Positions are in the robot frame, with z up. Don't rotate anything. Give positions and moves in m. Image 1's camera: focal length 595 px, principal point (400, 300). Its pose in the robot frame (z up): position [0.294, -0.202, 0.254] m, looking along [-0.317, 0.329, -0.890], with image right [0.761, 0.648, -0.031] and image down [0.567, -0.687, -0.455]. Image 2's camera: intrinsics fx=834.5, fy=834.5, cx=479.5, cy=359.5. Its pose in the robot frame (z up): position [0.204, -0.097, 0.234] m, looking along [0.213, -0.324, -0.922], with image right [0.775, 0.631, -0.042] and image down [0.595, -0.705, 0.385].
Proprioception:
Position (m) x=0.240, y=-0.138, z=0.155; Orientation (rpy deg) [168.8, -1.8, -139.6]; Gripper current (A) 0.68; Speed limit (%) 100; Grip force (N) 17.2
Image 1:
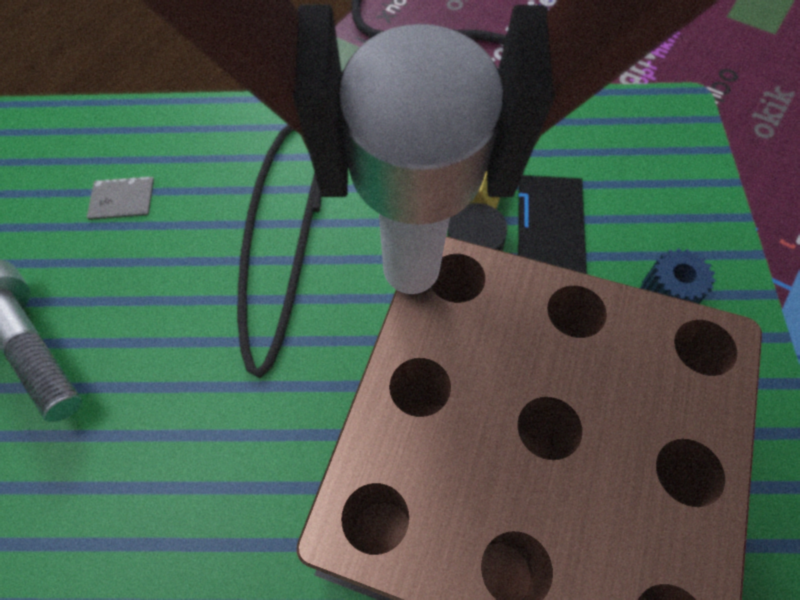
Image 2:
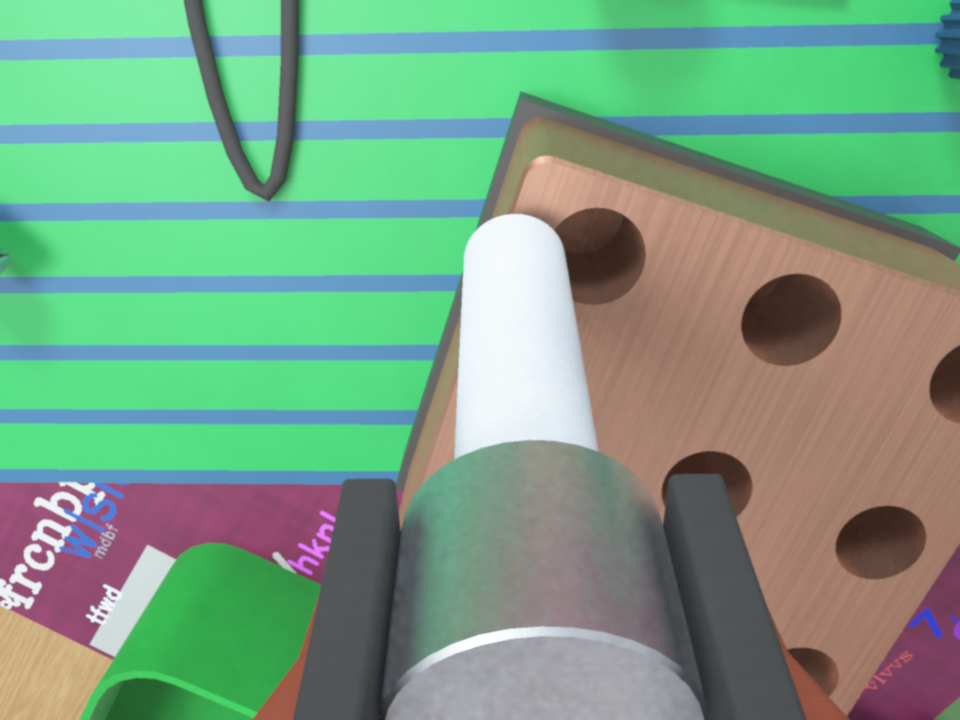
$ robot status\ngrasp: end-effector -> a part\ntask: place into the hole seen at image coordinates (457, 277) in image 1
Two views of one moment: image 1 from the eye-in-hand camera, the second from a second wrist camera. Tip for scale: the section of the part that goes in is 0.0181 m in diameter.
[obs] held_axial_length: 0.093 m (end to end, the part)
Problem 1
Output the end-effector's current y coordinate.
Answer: -0.138 m
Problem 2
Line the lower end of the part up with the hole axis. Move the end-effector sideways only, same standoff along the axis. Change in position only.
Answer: x=0.012, y=0.009, z=0.000
